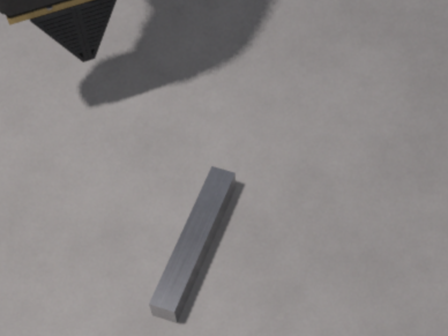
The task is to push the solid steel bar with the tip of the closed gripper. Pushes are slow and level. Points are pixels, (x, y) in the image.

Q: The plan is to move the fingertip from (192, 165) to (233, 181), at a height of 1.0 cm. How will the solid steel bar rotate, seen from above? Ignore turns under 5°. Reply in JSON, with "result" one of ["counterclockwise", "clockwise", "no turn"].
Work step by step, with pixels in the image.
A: In the image, it goes mostly right.
The center of mass is at (195, 242).
The push's line passes above the center of mass.
Pushing right, above the center of mass, turns it clockwise.
Answer: {"result": "clockwise"}
